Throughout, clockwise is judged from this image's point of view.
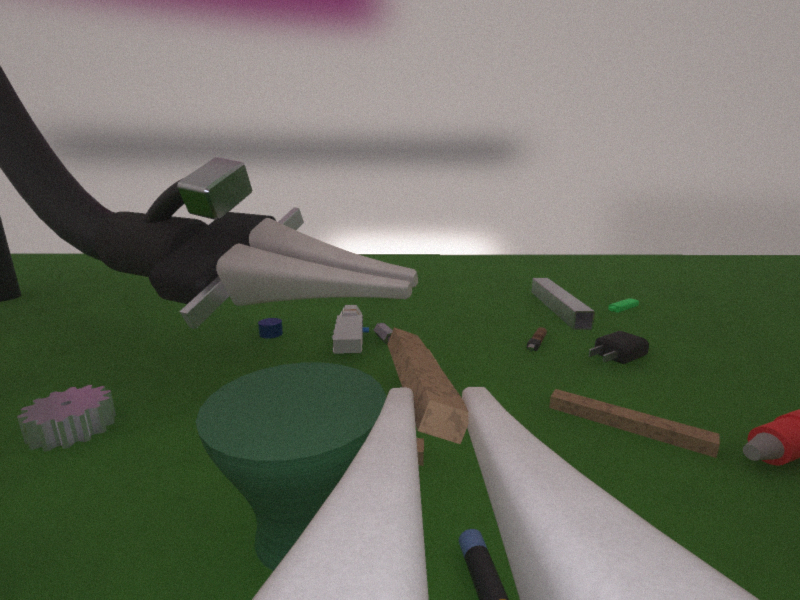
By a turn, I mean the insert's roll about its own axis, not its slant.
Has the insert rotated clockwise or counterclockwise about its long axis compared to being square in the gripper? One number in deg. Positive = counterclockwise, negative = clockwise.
-21
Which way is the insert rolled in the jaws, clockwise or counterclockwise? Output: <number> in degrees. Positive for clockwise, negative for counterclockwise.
21
